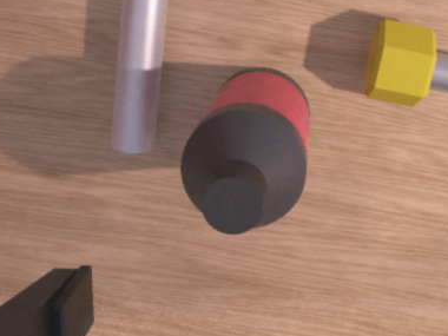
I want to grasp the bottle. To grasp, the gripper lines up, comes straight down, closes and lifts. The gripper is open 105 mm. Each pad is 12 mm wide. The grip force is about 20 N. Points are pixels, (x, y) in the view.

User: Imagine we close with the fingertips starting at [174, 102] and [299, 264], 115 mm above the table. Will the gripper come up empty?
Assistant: No
